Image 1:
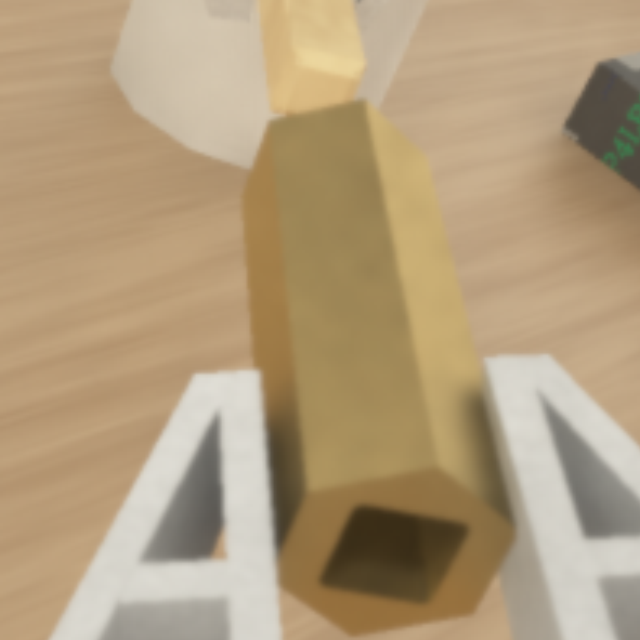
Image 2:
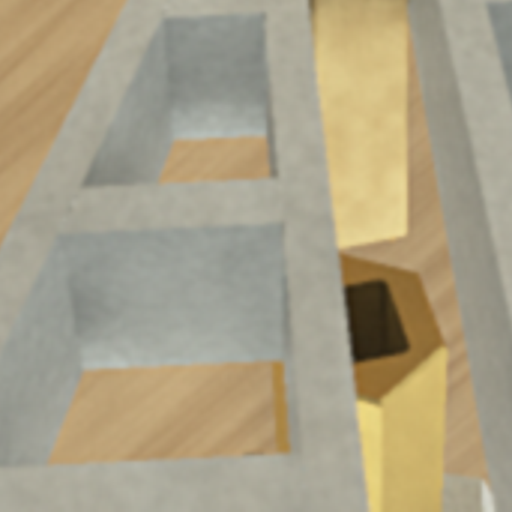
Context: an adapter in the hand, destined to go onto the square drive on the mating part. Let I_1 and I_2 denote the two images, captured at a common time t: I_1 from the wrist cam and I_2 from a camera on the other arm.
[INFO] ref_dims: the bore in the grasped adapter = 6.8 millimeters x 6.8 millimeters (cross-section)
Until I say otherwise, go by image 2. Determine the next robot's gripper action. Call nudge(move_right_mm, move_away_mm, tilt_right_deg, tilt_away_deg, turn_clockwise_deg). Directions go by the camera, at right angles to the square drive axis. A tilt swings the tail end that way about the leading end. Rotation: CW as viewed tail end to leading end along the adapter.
nudge(-0.1, 0.0, 0, 0, 0)
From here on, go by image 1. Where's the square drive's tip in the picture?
(318, 94)
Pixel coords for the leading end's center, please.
(332, 174)
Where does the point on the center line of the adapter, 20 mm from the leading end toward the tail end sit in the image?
(360, 349)
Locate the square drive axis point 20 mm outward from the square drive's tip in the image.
(342, 243)
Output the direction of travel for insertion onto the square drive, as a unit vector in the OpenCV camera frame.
[-0.03, -0.59, 0.80]
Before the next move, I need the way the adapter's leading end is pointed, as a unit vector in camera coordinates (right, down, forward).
[-0.02, -0.59, 0.81]
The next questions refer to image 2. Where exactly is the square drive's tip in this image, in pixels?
(352, 218)
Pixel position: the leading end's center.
(355, 322)
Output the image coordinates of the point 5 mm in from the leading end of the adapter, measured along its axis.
(356, 364)
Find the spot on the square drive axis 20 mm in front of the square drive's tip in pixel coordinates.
(355, 393)
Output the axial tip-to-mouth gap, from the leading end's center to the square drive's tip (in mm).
11.5
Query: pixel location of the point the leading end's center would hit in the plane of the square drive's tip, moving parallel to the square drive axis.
(354, 218)
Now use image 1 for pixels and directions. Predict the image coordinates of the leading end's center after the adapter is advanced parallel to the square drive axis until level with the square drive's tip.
(319, 94)
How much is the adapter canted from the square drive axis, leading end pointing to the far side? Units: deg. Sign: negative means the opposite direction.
0
